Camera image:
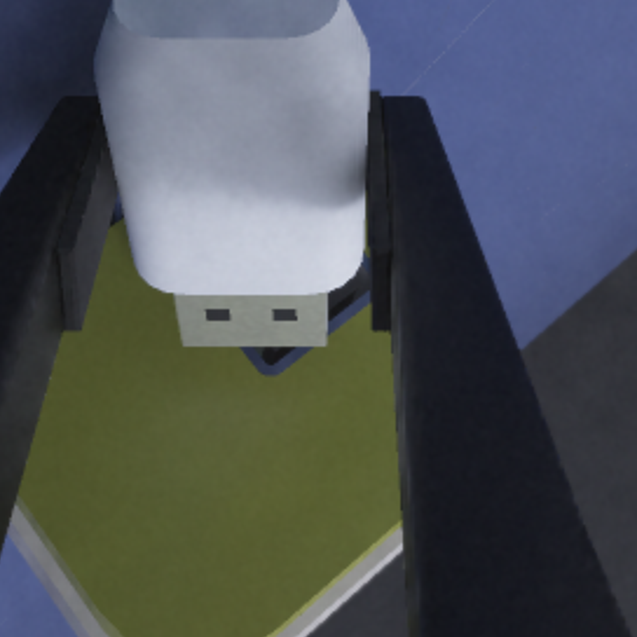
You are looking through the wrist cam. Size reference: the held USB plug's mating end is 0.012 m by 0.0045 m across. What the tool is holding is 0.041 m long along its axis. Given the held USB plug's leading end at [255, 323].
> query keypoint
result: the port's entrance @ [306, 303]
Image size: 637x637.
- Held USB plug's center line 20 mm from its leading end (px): [243, 191]
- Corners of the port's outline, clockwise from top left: [234, 323], [342, 241], [377, 283], [269, 368]
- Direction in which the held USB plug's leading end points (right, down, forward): [0.00, 0.65, 0.76]
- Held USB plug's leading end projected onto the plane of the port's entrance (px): [249, 347]
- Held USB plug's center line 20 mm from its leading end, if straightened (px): [275, 237]
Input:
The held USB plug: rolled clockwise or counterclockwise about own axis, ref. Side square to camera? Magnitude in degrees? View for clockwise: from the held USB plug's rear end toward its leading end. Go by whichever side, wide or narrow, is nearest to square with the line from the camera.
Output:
7° clockwise
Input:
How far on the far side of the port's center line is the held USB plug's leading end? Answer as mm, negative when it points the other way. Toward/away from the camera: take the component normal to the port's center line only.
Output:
-5
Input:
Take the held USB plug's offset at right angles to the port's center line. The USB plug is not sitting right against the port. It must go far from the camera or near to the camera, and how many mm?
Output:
Far from the camera, by 5 mm.
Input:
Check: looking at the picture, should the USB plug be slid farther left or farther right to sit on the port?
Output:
Farther right
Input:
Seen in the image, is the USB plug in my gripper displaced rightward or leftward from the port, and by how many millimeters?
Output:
Leftward, 4 mm
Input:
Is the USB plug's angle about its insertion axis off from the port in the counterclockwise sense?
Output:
No.
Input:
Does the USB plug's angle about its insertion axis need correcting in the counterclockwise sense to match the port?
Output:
Yes.
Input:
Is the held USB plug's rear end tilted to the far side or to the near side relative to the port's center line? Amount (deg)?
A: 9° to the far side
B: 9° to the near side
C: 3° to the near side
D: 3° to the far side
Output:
A
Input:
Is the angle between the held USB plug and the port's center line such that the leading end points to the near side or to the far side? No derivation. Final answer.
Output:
Near side
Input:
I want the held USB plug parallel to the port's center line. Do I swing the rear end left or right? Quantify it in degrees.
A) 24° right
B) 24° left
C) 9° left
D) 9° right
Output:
D
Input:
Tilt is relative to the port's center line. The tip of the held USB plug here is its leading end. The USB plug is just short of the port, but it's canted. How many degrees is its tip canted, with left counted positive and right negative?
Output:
-9°
